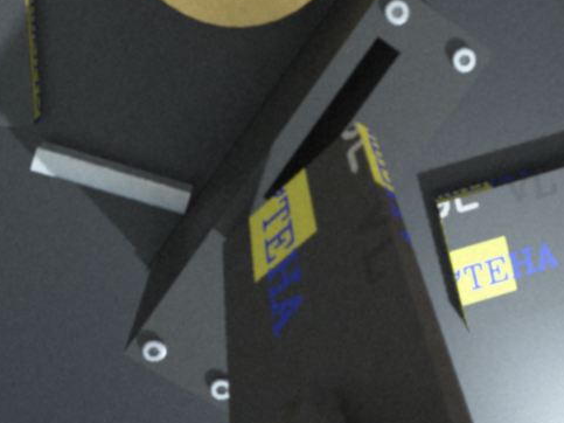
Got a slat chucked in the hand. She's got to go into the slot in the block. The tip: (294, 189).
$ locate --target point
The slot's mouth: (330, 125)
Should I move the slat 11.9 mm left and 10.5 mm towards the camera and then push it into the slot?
Not yet. That move goes the wrong way. Swing the slat's tail end 24° towards the camera, pivoting on its tip. Turn it 5° counterclockwise, as seen from its tail end. Move the slat 11.9 mm right and 10.5 mm towards the camera. Then slide it straight in.
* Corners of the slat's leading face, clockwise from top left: (222, 242), (356, 121), (373, 132), (239, 250)
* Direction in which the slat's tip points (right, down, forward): [-0.14, -0.55, 0.82]
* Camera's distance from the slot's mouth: 15.5 cm
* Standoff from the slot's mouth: 6.7 mm
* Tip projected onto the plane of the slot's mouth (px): (293, 179)
